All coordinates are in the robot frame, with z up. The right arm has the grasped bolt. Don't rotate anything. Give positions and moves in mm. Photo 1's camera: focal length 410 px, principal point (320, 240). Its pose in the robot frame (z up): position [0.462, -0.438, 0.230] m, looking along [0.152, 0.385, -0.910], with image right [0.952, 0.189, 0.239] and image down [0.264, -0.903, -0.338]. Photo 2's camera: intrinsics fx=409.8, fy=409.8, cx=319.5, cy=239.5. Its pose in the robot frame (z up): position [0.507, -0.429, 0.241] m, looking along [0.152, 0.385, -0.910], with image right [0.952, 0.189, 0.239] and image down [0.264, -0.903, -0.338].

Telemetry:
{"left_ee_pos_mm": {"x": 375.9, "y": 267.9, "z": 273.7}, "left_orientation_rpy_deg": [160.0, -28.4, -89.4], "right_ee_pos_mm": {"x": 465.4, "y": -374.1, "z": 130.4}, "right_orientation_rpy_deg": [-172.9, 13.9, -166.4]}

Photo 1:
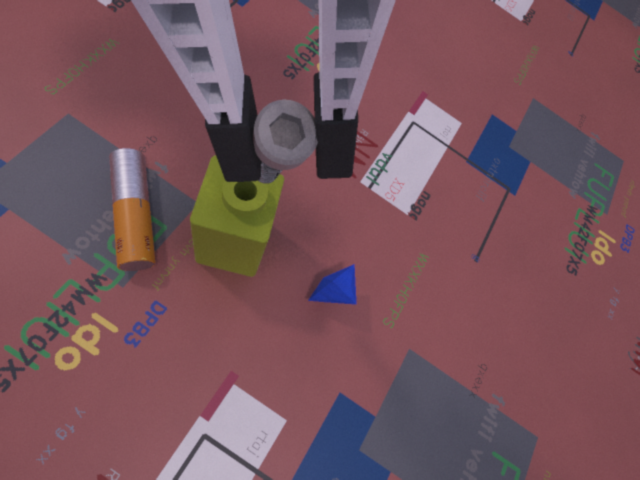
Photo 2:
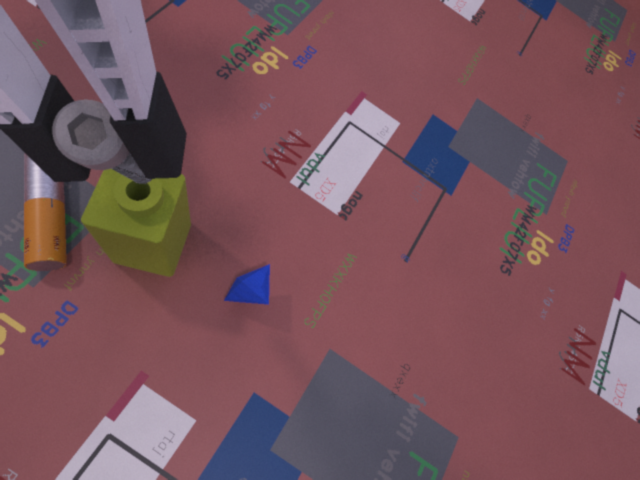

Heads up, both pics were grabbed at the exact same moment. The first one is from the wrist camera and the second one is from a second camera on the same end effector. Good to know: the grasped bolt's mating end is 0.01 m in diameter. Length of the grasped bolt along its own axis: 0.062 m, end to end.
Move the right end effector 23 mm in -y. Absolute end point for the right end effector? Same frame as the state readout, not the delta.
{"x": 465.4, "y": -397.1, "z": 130.4}
